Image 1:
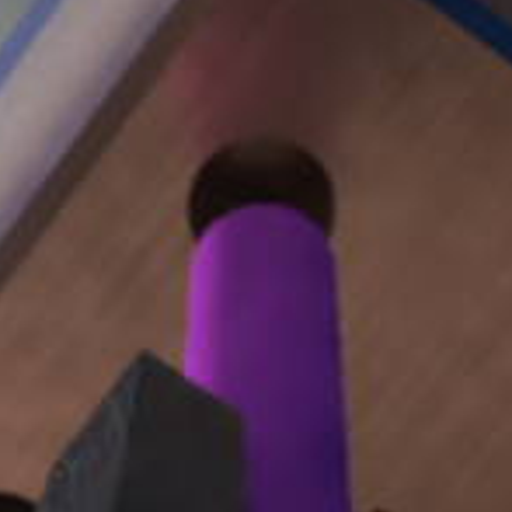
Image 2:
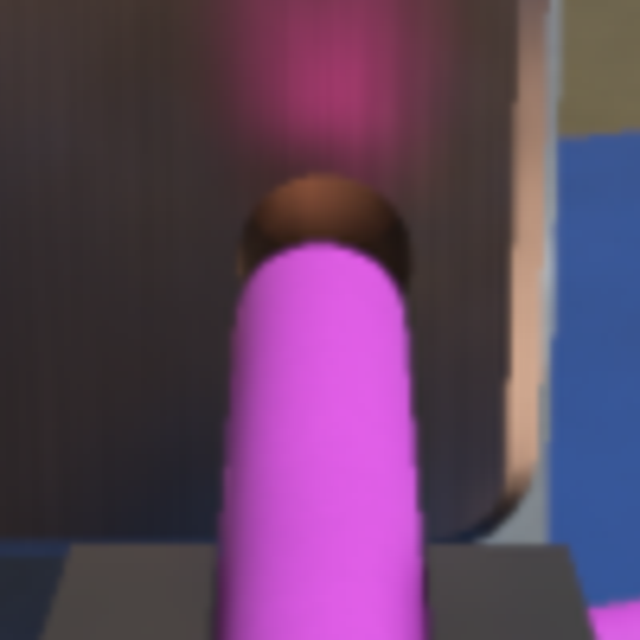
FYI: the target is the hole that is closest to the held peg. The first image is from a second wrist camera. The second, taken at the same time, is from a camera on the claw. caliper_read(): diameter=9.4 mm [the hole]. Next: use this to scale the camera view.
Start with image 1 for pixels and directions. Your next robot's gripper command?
It's lined up and straight, so push it straight in.
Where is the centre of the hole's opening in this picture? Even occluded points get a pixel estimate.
(262, 209)
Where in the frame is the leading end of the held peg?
(264, 266)
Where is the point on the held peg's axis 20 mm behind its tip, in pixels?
(263, 398)
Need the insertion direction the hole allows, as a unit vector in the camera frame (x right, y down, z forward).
[0.00, -0.45, 0.89]
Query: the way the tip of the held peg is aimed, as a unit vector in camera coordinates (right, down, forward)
[0.00, -0.45, 0.89]
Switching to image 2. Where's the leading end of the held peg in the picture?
(320, 318)
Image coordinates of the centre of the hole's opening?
(324, 259)
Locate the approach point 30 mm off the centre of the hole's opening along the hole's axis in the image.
(325, 476)
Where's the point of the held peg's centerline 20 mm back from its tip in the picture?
(320, 470)
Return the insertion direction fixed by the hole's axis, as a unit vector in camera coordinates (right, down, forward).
[0.00, -0.45, 0.89]
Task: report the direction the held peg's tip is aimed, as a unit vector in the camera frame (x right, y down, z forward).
[0.00, -0.45, 0.89]
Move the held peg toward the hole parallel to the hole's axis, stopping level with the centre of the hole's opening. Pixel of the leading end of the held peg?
(320, 257)
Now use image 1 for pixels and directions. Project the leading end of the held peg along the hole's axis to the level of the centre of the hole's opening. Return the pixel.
(264, 213)
